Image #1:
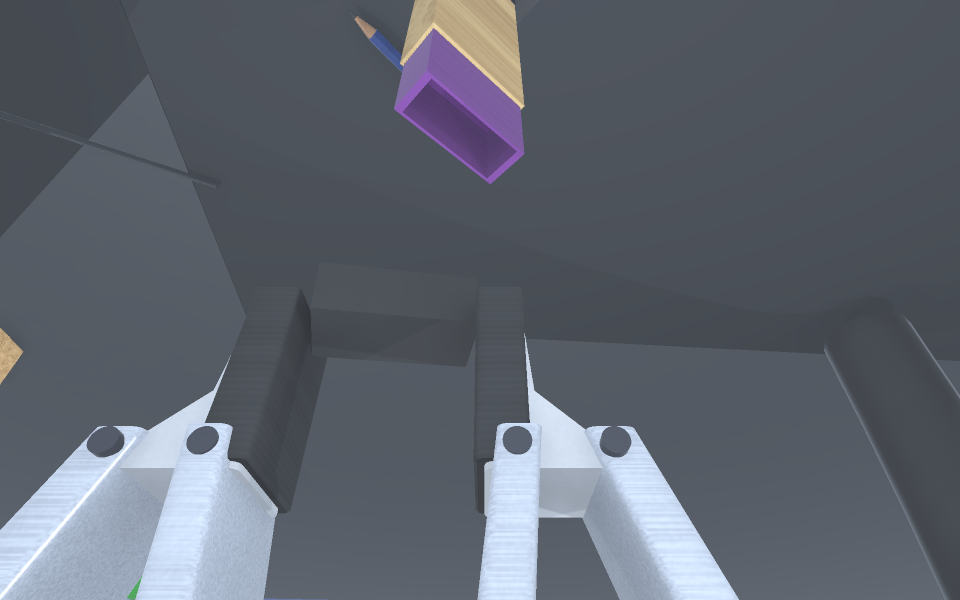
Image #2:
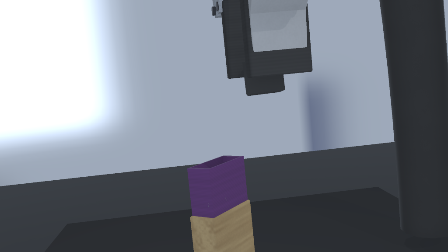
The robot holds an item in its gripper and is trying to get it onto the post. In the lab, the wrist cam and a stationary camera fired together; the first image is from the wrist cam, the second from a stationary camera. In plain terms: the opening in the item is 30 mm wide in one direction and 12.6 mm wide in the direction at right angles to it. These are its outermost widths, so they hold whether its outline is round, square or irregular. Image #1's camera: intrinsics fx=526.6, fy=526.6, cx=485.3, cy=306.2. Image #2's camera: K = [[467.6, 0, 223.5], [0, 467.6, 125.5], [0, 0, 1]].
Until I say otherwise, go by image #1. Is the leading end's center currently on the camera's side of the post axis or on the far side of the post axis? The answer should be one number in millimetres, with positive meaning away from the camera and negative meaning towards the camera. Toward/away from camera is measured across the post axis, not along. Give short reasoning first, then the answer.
Image #1: leading end at [397, 294], post at [461, 132]
Image #2: leading end at [264, 93], post at [216, 161]
Let g be the gap along the axis, d the offset away from image #1's camera, and s the offset to the right in image #1
s ≈ -10.4 mm
In image #1 it looks 35.2 mm out along the axis: 0.51 g + 0.86 d + 0.07 s = 35.2
In image #2 it looks 27.3 mm out along the axis: 0.98 g - 0.01 d + 0.18 s = 27.3
Solving: g = 30.0 mm, d = 24.0 mm
Answer: 24.0
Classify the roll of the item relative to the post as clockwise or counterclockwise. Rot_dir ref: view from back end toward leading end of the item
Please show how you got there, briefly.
Across its leading end, its midline runs from [320, 286] to [469, 301]
Matched to the post, that would run from [331, 260] to [453, 323]
So it's rolled about 30° counterclockwise
Answer: Counterclockwise
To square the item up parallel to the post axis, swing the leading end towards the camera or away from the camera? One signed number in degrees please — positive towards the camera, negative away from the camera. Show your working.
Leading end at [397, 294]
10 mm back along its center line: [395, 328]
If it were straight, that would be at [391, 329]
The difference has a component of 0.7 px towards the camera
At about 2.94 px/mm, that's 0.7 / 2.94 = 0.2 mm
Its back end leans asin(0.2 / 10) = 1° that way, so its leading end points away from the camera
Answer: 1
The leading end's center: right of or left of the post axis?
Left
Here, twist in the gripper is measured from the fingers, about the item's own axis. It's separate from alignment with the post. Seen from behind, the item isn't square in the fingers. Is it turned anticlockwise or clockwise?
clockwise
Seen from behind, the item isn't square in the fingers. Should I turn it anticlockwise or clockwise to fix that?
anticlockwise
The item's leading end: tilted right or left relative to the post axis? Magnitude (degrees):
Left, 4 deg
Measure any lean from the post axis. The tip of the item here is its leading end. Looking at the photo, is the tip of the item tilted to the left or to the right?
To the left.
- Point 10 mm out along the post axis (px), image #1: [460, 157]
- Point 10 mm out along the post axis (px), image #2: [214, 140]
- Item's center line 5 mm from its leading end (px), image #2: [263, 81]
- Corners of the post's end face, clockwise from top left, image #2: [187, 168], [223, 155], [243, 155], [208, 169]
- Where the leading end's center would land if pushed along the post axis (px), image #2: [270, 160]
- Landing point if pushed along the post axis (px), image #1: [409, 209]
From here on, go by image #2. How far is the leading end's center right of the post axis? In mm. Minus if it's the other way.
24.3
